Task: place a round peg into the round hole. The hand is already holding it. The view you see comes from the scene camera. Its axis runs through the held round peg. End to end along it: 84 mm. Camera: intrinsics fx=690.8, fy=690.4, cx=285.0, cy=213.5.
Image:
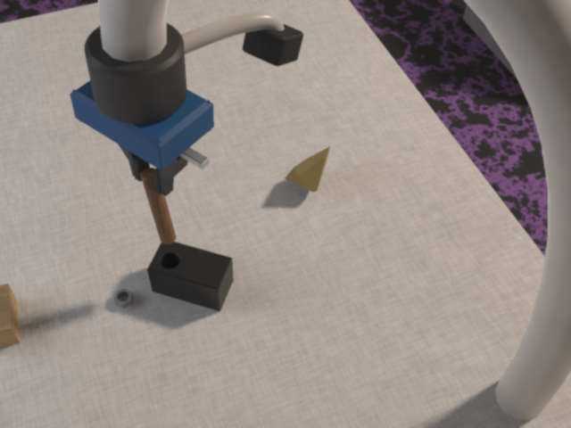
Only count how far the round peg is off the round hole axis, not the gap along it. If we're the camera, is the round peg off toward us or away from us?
away from us
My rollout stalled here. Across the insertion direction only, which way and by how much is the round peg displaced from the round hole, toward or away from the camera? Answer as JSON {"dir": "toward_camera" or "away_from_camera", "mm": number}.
{"dir": "away_from_camera", "mm": 3.8}
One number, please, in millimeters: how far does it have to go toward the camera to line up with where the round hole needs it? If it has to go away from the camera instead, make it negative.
+3.8 mm
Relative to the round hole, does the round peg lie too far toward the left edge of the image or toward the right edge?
It lies too far toward the right edge.
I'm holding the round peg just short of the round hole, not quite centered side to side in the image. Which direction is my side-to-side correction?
Leftward.
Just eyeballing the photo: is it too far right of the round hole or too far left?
It's too far right.
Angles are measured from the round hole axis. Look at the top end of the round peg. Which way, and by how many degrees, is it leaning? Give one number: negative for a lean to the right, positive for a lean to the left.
+4°
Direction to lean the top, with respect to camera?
Toward the camera.
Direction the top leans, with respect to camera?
Away from the camera.
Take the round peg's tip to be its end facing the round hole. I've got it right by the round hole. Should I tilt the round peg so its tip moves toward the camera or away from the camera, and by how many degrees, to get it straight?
Tip away from the camera, 6°
